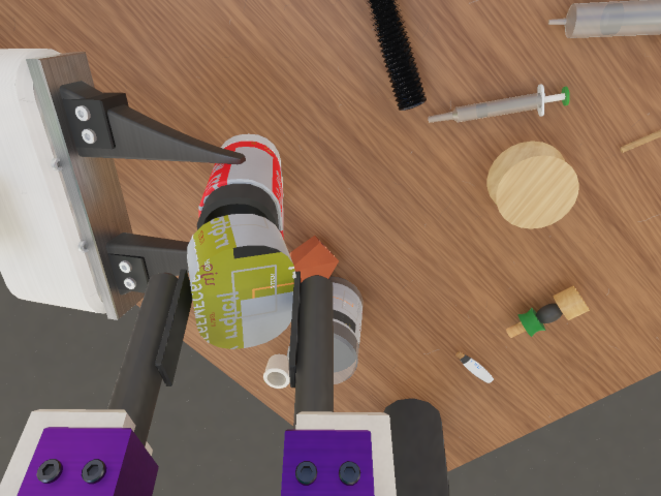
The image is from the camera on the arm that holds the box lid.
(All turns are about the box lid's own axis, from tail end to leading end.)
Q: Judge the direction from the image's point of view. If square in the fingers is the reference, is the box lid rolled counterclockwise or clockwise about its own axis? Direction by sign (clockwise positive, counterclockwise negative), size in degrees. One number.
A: 2
